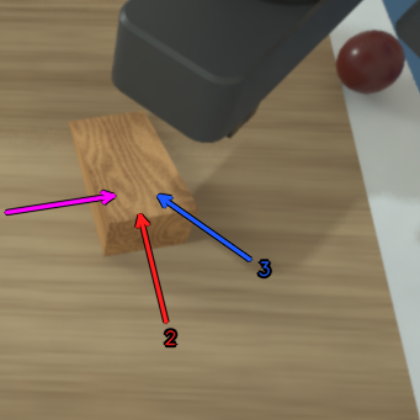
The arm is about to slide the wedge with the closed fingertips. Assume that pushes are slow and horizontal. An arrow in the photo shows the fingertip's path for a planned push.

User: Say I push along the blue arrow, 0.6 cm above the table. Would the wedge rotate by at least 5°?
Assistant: No.
